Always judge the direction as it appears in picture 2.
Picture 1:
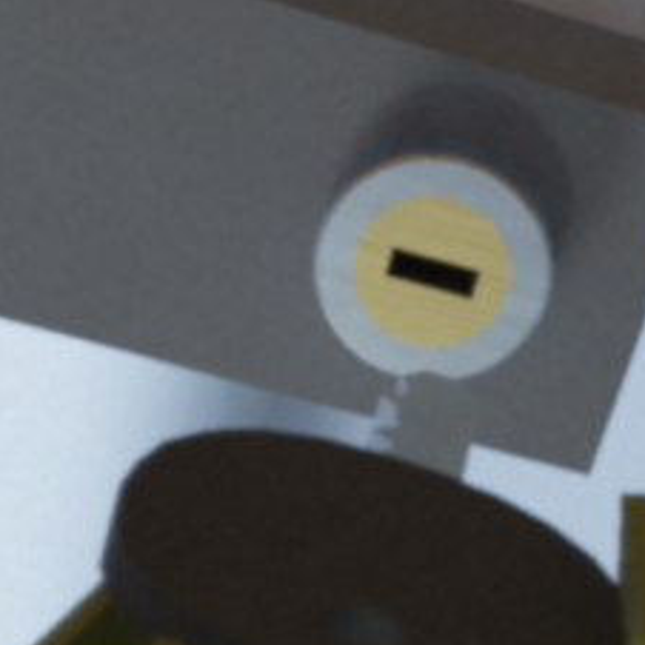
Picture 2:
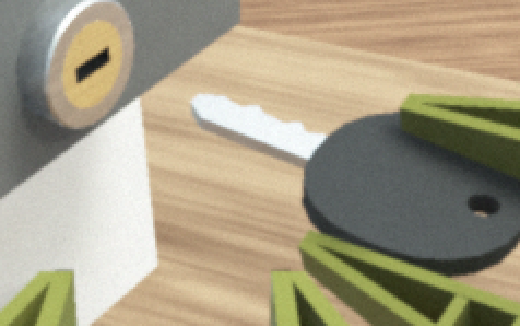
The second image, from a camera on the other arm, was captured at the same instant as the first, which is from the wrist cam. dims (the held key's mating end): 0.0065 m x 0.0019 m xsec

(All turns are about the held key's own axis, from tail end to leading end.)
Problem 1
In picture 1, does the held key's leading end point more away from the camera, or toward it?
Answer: Away

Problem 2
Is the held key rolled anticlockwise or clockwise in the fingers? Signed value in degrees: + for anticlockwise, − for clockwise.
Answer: -18

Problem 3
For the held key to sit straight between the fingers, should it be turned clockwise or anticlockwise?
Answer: Anticlockwise
